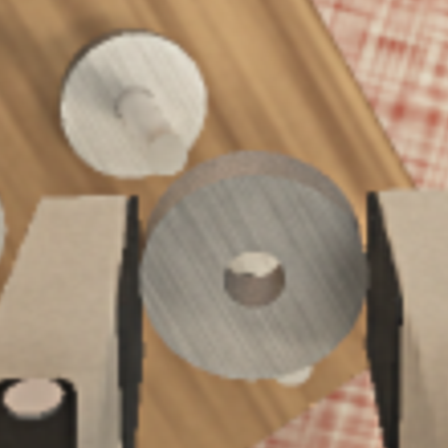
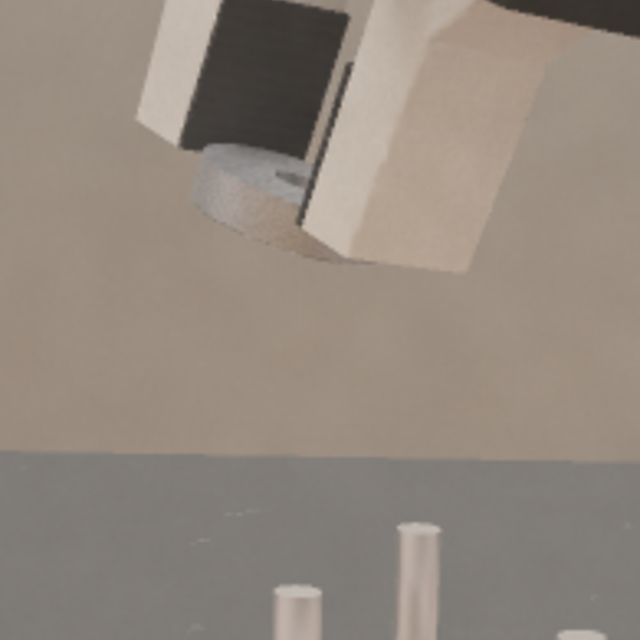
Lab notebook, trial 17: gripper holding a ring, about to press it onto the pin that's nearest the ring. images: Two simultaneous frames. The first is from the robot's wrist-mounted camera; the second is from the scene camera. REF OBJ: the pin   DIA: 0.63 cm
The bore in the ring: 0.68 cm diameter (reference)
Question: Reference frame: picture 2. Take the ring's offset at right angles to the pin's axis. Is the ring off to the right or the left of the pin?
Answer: It's off to the left.
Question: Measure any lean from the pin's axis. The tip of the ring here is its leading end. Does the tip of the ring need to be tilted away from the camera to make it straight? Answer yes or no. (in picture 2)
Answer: no
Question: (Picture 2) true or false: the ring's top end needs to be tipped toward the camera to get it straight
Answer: false
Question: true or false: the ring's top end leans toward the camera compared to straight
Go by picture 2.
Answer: true
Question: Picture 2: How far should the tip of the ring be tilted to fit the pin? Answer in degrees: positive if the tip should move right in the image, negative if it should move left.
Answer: +15°
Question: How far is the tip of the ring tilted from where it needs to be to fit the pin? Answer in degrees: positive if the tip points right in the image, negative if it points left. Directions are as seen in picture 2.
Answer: -15°
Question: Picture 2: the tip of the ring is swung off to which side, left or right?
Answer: left
